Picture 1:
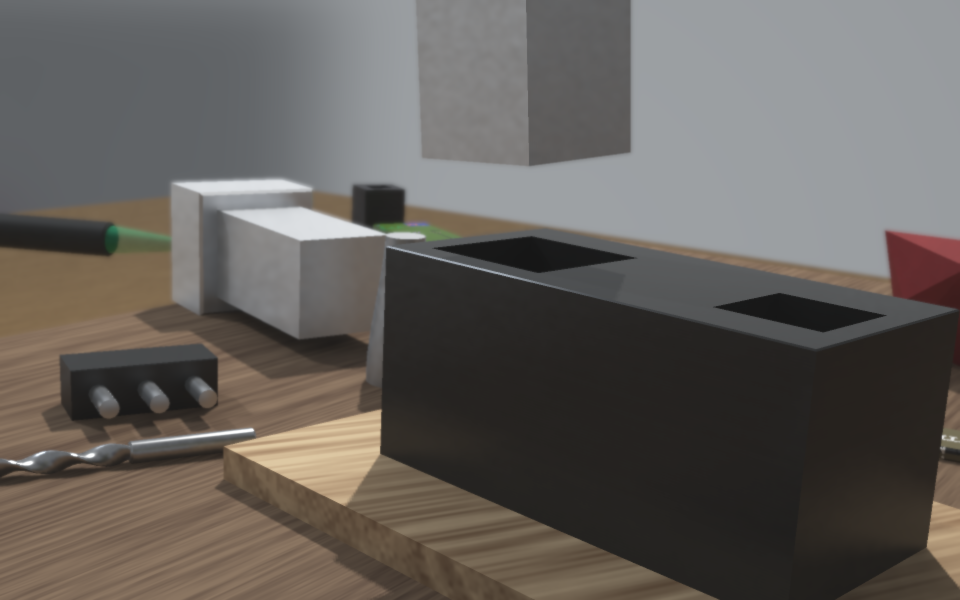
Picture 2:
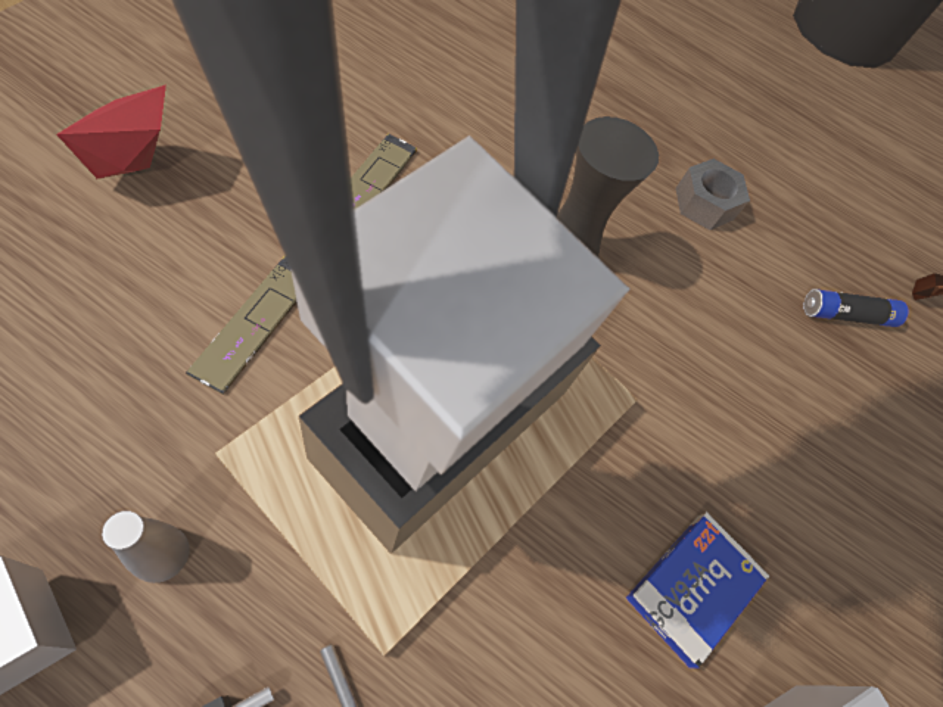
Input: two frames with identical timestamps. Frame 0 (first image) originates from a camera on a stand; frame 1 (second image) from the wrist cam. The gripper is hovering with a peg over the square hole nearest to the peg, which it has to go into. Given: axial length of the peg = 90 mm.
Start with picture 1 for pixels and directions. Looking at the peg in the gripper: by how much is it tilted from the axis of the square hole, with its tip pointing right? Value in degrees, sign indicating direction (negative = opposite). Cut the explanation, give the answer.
4
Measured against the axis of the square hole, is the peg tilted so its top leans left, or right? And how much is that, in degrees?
4 degrees left
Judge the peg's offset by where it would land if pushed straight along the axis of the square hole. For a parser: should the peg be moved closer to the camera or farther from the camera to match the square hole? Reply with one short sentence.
It should be moved farther from the camera.
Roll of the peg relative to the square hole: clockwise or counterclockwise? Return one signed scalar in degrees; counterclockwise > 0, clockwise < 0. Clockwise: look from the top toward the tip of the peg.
0
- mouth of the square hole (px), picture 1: (534, 253)
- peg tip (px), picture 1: (526, 155)
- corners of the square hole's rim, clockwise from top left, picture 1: (431, 248), (531, 236), (638, 258), (538, 273)
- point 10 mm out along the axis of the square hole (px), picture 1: (537, 206)
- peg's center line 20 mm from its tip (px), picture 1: (524, 55)
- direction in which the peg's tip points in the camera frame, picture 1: [0.03, 0.98, 0.22]
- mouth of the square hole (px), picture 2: (405, 433)
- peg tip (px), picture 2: (419, 420)
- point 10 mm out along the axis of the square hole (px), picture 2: (408, 423)
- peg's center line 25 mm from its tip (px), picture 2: (428, 393)
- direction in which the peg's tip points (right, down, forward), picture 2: [-0.16, 0.37, 0.91]
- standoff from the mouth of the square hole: 20.7 mm
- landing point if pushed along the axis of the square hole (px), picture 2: (413, 442)
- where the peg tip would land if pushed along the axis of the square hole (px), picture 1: (520, 254)
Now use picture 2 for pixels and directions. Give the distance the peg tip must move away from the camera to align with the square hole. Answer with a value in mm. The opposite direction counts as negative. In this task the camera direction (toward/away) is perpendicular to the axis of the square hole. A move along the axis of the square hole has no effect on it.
2.4
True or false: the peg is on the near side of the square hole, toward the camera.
True
